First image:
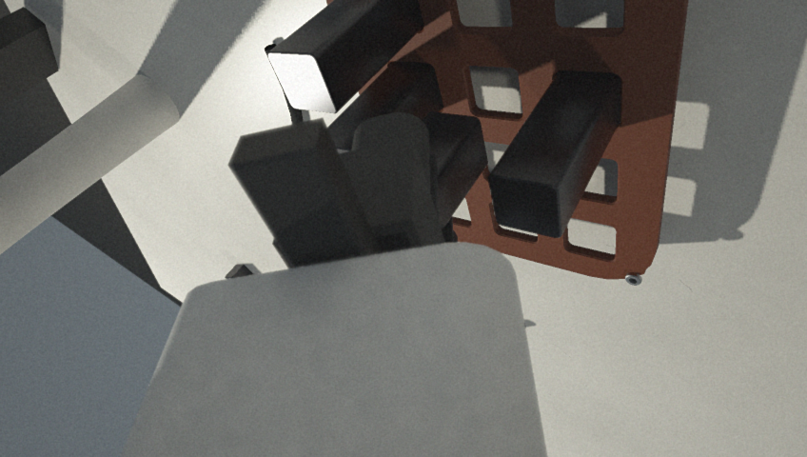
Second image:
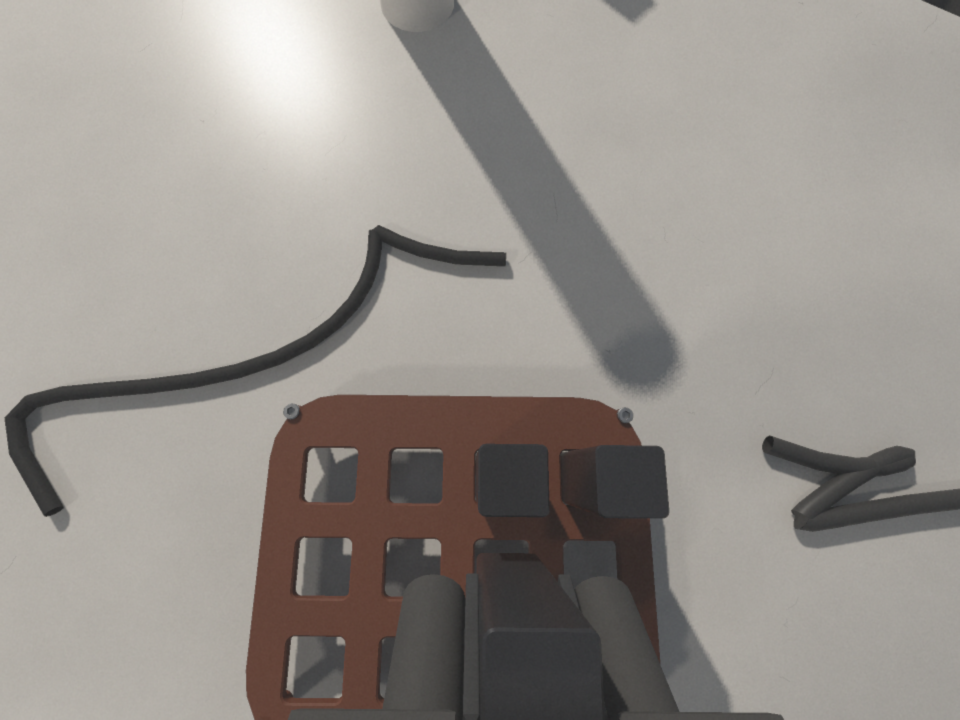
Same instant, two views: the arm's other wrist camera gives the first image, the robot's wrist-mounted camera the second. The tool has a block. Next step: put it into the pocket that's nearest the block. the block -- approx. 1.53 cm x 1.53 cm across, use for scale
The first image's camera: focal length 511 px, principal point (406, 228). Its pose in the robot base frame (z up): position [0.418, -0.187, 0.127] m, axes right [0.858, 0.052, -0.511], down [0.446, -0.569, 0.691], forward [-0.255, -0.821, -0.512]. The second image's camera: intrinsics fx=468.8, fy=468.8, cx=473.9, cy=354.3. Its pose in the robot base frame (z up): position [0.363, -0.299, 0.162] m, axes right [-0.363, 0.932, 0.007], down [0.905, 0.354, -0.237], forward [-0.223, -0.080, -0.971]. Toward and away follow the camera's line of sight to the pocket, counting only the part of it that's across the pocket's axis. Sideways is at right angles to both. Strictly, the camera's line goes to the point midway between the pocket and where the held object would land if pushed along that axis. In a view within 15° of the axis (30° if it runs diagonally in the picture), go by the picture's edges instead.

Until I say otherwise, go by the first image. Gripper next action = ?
It's lined up and straight, so guide it straight in.
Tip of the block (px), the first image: (458, 138)
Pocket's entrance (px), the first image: (492, 93)
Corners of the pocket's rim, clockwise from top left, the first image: (462, 66), (516, 69), (523, 120), (472, 115)
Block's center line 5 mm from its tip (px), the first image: (449, 150)
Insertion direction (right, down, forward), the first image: [0.51, -0.69, 0.51]
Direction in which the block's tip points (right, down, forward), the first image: [0.51, -0.69, 0.51]
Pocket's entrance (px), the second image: (502, 569)
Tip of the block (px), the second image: (507, 586)
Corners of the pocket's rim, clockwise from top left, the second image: (474, 539), (529, 540), (530, 601), (473, 600)
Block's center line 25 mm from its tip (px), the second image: (518, 618)
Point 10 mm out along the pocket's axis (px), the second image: (504, 577)
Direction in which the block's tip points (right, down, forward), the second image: [-0.01, 0.24, 0.97]
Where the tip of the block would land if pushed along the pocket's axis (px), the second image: (502, 569)
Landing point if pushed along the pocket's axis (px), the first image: (492, 93)
